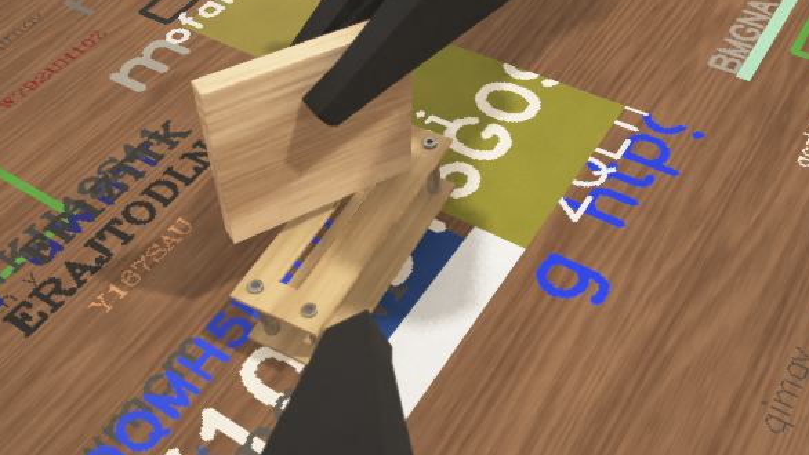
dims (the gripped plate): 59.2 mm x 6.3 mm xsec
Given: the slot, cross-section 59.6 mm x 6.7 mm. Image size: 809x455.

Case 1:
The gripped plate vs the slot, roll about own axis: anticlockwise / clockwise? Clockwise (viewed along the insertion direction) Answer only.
clockwise
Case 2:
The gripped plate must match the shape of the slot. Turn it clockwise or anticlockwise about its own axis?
anticlockwise
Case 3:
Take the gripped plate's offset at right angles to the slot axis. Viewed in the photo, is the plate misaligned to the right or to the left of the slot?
Left
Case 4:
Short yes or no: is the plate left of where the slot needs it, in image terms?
Yes
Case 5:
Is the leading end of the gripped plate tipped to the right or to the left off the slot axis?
left
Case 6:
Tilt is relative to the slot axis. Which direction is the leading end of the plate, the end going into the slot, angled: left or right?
left
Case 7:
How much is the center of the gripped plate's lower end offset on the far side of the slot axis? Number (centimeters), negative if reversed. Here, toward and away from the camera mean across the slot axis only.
+0.20
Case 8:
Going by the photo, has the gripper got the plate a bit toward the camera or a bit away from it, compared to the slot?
A bit away from the camera, 2.0 mm.
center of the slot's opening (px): (342, 211)
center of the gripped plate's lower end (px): (321, 198)
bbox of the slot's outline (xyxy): [278, 144, 399, 288]
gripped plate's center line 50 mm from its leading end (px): (308, 65)
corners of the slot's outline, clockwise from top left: (381, 144), (399, 150), (297, 288), (278, 280)
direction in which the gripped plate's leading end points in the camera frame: [-0.02, 0.67, 0.74]
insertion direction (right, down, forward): [0.07, 0.64, 0.77]
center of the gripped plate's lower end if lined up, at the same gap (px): (339, 199)
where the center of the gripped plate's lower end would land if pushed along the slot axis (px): (324, 211)
